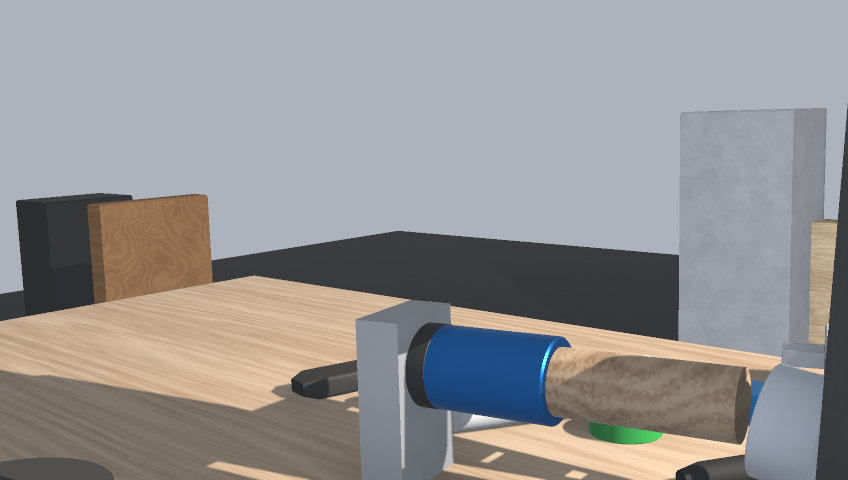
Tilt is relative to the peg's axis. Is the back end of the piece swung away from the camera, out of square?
No
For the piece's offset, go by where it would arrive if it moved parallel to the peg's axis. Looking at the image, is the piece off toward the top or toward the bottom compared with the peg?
It's off toward the bottom of the image.
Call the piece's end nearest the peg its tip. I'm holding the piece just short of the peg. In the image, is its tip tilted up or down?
Up
